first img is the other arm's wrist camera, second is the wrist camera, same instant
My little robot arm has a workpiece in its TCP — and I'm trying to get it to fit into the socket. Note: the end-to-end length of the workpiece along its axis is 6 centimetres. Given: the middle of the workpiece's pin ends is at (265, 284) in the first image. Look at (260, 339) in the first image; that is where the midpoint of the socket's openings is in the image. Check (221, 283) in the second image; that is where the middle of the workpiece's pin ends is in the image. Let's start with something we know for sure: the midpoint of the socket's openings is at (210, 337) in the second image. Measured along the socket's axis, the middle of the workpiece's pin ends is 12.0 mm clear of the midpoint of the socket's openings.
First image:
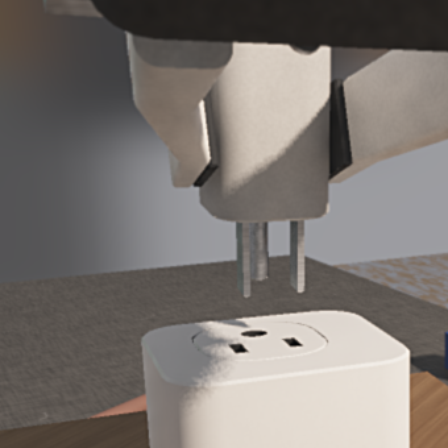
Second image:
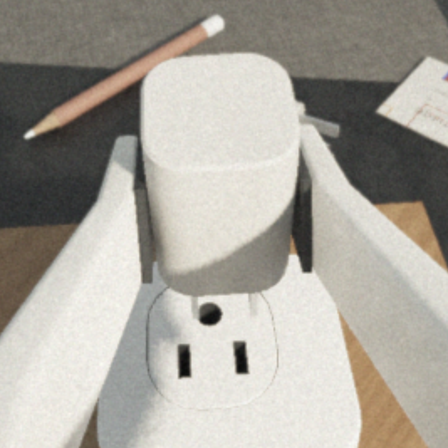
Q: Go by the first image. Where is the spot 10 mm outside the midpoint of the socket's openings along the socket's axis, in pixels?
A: (258, 298)
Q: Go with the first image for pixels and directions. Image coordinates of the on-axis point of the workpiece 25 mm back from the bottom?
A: (263, 182)
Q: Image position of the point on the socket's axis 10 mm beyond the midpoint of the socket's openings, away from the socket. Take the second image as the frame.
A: (209, 312)
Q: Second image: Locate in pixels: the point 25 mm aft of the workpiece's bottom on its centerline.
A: (220, 219)
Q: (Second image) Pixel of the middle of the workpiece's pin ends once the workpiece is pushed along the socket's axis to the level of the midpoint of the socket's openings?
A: (222, 314)
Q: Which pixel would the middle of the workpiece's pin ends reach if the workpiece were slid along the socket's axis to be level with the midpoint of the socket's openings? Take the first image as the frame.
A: (267, 332)
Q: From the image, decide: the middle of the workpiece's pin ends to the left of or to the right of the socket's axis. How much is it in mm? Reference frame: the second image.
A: 2.9 mm right
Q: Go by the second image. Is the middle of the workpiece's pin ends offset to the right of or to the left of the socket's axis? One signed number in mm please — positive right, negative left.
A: +2.9
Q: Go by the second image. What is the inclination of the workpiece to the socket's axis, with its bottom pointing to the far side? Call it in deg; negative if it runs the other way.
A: +5
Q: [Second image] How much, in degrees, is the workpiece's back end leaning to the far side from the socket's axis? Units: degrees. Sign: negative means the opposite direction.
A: -5
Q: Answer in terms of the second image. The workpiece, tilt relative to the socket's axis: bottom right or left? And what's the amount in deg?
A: 0 degrees
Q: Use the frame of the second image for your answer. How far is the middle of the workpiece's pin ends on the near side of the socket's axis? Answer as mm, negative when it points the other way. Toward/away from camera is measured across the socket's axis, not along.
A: -5.8
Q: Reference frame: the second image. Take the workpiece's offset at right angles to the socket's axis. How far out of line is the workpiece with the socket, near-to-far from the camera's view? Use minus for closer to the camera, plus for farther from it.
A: +5.8 mm
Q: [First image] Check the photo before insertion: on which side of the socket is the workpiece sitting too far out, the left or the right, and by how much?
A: The right, 1.7 mm
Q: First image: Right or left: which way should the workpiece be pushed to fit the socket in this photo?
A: It should be pushed to the left.
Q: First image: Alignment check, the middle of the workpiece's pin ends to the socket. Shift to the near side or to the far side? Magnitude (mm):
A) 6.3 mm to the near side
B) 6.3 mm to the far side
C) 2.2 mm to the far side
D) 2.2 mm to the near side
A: A
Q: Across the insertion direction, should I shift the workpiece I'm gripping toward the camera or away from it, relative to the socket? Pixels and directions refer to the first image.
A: I should shift it toward the camera.
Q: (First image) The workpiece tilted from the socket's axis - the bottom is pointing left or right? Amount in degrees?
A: 1 degree left
